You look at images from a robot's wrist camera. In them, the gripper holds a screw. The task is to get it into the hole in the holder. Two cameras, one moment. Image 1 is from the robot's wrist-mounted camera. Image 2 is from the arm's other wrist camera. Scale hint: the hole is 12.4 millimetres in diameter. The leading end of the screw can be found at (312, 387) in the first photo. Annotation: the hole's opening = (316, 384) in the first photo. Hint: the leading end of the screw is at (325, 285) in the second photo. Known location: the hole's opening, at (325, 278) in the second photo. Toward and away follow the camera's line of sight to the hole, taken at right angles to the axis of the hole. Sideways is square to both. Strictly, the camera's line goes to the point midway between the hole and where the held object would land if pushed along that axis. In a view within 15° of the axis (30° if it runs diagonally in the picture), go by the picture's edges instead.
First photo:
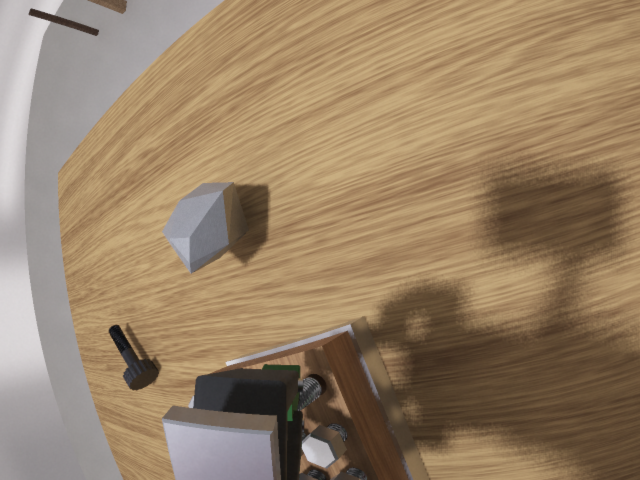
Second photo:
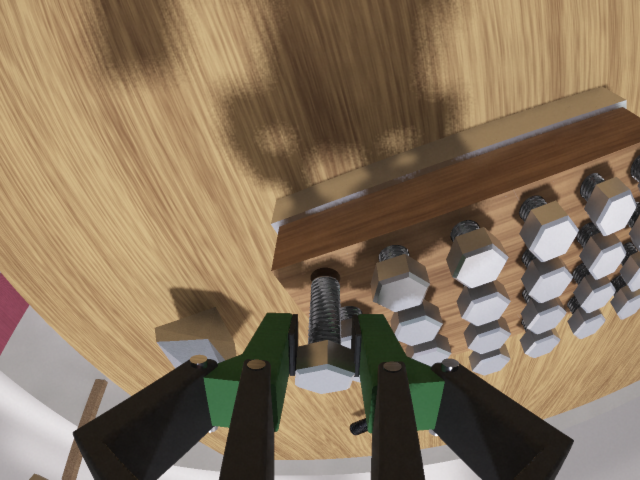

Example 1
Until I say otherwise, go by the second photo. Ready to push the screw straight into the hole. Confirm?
Yes. It's lined up and straight, so slide it straight in.
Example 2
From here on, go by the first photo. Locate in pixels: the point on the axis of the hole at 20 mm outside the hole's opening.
(294, 400)
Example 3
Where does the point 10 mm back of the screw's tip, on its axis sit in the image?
(301, 395)
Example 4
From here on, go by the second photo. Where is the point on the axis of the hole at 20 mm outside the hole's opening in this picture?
(324, 316)
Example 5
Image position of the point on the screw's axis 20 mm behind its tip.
(324, 325)
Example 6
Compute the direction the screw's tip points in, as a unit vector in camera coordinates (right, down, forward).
[0.02, -0.62, 0.79]
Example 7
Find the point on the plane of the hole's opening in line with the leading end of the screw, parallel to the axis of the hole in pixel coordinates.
(325, 278)
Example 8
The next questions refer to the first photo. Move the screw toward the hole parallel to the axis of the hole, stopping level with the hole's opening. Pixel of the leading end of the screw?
(315, 384)
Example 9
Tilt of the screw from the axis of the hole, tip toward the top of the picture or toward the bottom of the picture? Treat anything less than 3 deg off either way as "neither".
neither
